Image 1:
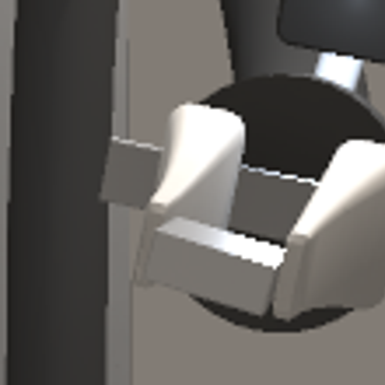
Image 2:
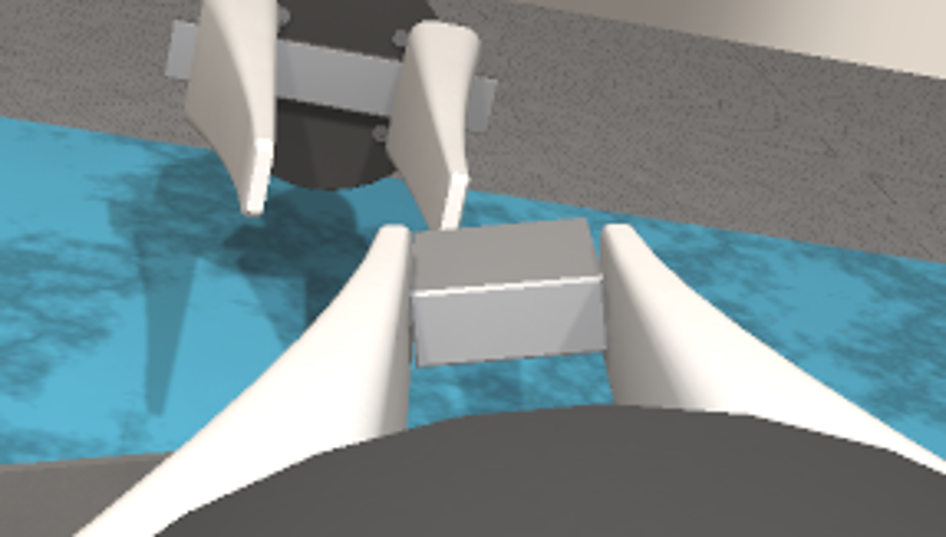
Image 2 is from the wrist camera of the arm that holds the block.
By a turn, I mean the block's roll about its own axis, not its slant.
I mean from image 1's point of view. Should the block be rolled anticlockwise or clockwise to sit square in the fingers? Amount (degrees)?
5 degrees anticlockwise
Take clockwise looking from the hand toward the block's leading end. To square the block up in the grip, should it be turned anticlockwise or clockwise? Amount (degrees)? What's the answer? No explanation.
5 degrees clockwise
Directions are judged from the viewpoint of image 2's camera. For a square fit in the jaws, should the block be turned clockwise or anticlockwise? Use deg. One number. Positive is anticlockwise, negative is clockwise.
-5
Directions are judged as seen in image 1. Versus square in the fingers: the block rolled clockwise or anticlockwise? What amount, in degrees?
5 degrees clockwise
